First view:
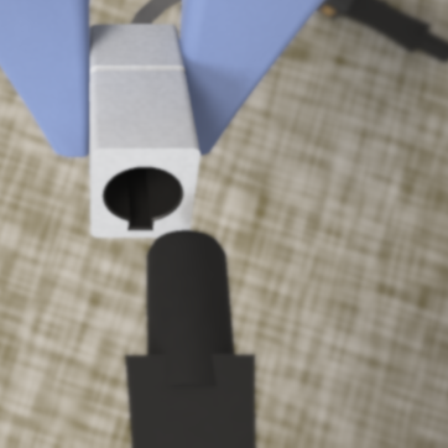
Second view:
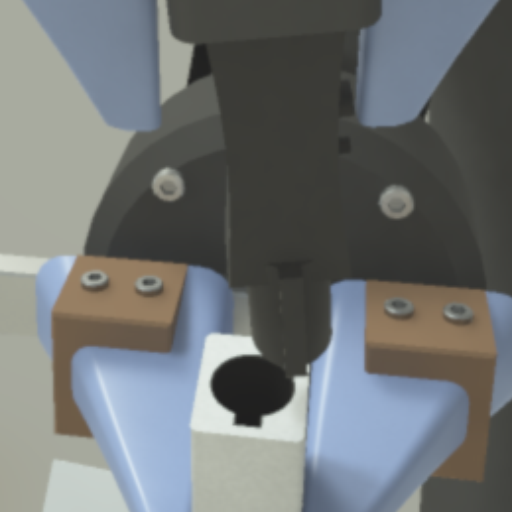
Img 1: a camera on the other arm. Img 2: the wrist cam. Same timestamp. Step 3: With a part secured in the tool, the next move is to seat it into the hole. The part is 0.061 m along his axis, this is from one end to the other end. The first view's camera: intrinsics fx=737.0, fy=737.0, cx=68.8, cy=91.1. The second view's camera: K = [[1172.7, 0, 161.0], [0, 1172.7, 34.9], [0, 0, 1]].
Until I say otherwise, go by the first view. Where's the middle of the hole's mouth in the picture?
(142, 195)
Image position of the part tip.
(185, 247)
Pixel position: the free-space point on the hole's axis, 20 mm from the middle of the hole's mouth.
(156, 345)
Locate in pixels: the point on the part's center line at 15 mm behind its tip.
(191, 384)
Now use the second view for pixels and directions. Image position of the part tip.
(292, 339)
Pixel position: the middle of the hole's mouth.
(252, 384)
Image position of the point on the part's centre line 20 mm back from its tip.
(284, 210)
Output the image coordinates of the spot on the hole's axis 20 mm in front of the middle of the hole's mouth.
(254, 244)
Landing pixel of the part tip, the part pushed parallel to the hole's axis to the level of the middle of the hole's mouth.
(290, 390)
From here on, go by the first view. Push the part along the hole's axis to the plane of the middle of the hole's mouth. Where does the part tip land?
(178, 197)
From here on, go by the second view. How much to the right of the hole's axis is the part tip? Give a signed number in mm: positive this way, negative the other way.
4.2
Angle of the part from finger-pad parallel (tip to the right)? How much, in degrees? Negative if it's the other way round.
5
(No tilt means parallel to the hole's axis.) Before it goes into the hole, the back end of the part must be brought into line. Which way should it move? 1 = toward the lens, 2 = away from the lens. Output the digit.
2
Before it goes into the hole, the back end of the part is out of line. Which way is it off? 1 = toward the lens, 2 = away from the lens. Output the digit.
1
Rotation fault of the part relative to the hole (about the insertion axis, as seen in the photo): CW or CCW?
CCW
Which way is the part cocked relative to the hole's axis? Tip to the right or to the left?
right
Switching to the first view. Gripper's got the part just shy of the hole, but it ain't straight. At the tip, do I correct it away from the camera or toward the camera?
Away
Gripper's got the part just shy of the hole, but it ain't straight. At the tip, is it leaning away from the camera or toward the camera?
Toward
